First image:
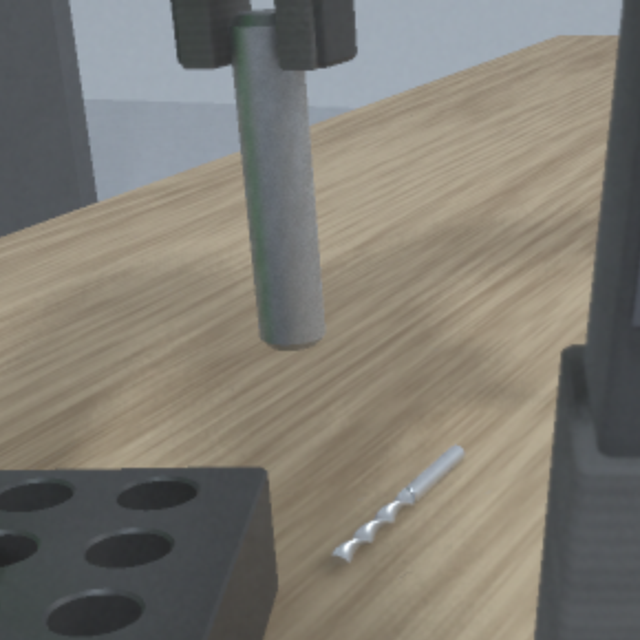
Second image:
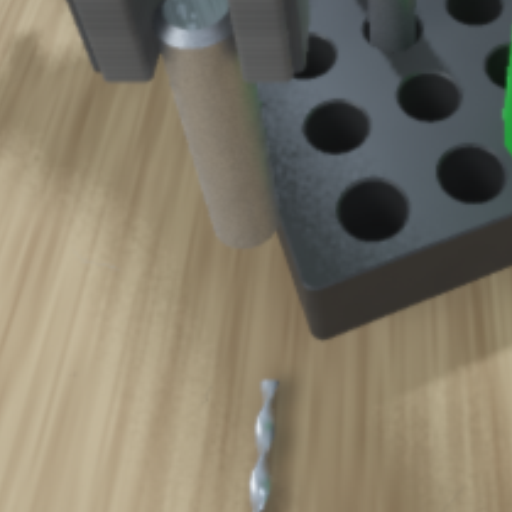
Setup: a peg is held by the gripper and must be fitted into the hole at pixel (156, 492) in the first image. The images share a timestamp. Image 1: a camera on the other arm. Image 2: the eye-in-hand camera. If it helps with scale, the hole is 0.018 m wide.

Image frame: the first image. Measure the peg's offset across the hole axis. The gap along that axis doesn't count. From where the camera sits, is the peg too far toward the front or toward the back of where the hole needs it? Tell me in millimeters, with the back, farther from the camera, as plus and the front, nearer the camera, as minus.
+3.4 mm
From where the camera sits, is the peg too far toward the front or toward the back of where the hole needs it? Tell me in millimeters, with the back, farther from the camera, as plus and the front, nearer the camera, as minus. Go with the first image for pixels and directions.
+3.4 mm
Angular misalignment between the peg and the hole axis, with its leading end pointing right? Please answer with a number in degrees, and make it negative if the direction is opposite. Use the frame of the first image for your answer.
0.5
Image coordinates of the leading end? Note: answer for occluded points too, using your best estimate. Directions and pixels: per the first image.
(293, 343)
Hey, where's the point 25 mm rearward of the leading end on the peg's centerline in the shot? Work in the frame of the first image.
(283, 228)
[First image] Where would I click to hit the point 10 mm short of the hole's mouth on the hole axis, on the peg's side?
(150, 451)
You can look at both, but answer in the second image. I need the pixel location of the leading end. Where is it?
(248, 223)
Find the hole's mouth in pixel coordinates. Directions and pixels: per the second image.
(373, 208)
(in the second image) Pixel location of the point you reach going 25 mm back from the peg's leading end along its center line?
(232, 157)
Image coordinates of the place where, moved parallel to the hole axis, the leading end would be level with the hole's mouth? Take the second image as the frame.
(264, 287)
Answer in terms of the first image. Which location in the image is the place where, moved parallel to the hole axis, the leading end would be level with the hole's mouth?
(303, 472)
